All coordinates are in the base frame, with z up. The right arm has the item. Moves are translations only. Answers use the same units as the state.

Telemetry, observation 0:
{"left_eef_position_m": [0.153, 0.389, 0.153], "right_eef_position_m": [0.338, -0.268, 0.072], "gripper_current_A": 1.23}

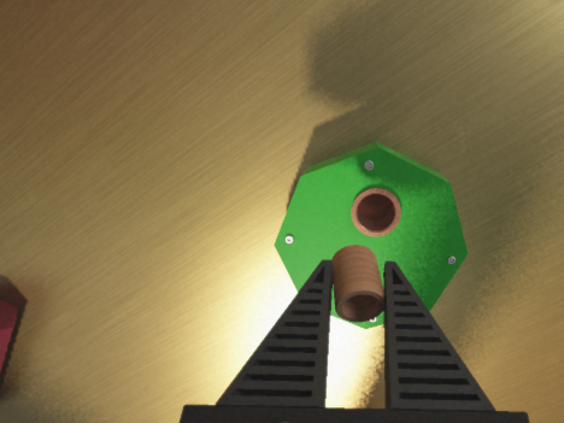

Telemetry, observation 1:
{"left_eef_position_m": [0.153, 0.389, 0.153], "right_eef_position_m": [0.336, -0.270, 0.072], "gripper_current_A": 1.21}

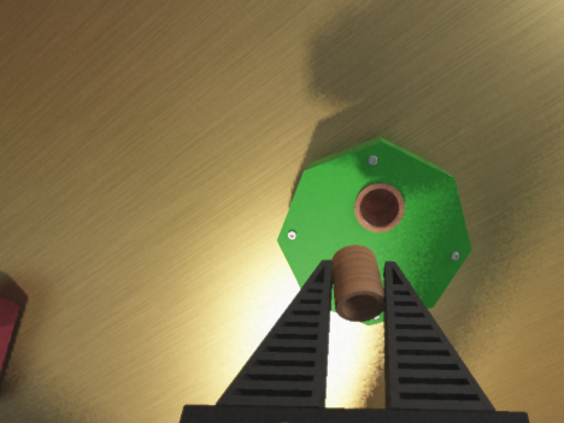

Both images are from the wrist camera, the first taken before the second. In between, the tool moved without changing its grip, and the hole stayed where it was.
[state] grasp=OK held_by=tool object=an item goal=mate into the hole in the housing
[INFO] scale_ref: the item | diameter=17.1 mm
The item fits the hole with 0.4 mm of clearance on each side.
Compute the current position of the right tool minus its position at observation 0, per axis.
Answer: [-0.002, -0.002, 0.000]
